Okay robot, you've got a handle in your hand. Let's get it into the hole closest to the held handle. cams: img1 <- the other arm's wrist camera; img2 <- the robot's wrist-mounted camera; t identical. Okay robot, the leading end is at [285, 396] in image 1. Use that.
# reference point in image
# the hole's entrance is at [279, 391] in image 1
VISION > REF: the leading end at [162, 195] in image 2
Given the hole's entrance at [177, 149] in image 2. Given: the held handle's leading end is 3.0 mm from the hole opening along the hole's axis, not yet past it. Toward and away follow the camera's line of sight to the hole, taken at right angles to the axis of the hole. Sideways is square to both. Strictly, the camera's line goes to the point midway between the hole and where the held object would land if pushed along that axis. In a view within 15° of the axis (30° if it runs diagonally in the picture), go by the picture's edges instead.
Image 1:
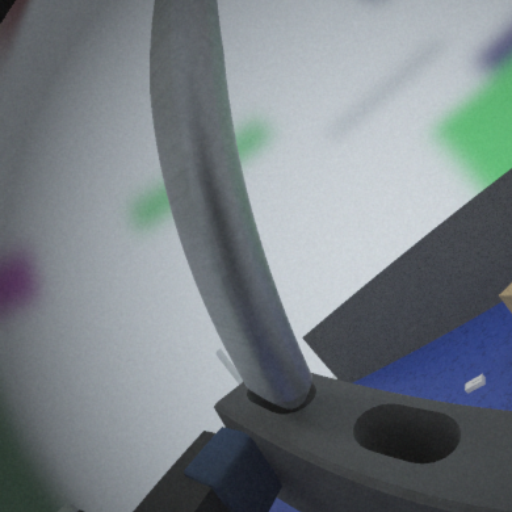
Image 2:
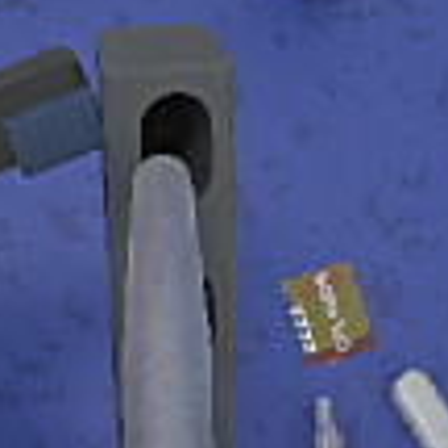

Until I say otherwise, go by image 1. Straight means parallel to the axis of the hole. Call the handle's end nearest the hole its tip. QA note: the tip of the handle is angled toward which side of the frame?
Right

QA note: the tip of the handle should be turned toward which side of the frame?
Left
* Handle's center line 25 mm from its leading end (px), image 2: [164, 261]

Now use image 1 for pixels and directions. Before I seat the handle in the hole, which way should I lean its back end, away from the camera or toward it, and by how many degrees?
Away from the camera, by 2 degrees.

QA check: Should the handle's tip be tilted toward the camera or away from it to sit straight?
The tip should be tilted 2° toward the camera.

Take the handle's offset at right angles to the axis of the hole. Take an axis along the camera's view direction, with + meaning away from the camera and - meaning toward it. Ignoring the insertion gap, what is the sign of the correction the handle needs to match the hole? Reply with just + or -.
+

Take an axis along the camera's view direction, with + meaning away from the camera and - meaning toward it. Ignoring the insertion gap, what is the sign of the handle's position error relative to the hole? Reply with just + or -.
-
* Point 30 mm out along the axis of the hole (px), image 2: [203, 219]
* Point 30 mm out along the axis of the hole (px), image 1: [230, 249]
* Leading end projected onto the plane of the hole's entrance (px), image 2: [160, 189]

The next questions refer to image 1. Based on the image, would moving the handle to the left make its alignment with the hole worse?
No

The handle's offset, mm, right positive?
0.8 mm
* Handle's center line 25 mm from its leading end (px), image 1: [228, 270]
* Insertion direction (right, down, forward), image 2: [0.03, -0.29, 0.96]
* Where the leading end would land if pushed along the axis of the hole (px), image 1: [291, 407]
